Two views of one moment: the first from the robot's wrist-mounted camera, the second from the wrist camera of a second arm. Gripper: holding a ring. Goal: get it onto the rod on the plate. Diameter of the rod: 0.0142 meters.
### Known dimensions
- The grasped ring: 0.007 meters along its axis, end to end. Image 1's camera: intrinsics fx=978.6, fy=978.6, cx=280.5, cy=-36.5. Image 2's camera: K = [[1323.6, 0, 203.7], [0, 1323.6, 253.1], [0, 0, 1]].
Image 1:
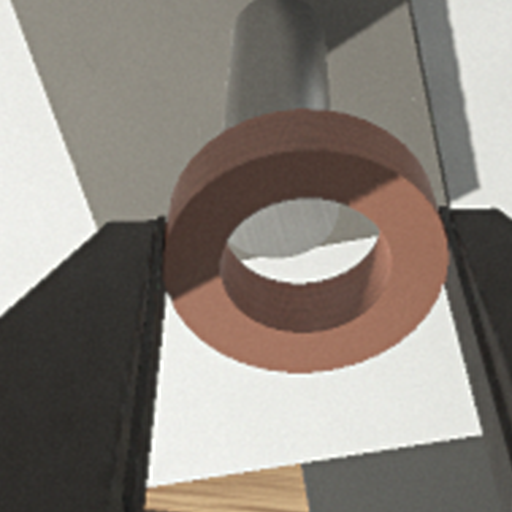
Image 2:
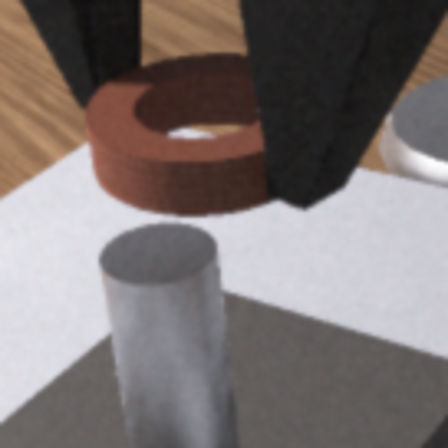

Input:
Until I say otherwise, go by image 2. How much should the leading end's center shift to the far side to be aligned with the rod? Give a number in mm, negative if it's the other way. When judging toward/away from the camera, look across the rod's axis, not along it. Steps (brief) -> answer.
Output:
Image 2: leading end at [208, 157], rod at [158, 252]
Image 1: leading end at [302, 220], rod at [276, 209]
Let g be the gap along the axis, d the offset away from image 2's camera, and s the offset to the right in image 2
s ≈ 7.3 mm
In image 2 it looks 10.2 mm out along the axis: 0.86 g + 0.51 d - 0.01 s = 10.2
In image 1 it looks 1.0 mm out along the axis: 0.62 g - 0.47 d - 0.63 s = 1.0
Solving: g = 10.7 mm, d = 2.2 mm
So: -2.2

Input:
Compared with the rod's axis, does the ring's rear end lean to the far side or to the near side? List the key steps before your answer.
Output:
If it were straight, the ring would be seen about 63° from end-on
It's seen about 61° from end-on
Its rear end leans 63 - 61 = 2° to the near side, so its leading end points to the far side
So: Near side
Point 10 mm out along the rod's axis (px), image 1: [275, 270]
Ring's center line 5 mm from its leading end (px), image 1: [305, 254]
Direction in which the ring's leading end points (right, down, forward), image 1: [-0.03, -0.41, 0.91]
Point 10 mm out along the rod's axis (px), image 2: [148, 178]
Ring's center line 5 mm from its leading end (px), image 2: [205, 118]
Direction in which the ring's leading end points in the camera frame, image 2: [0.08, 0.83, 0.54]
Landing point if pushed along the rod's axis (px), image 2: [217, 236]
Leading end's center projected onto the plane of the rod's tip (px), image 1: [300, 157]
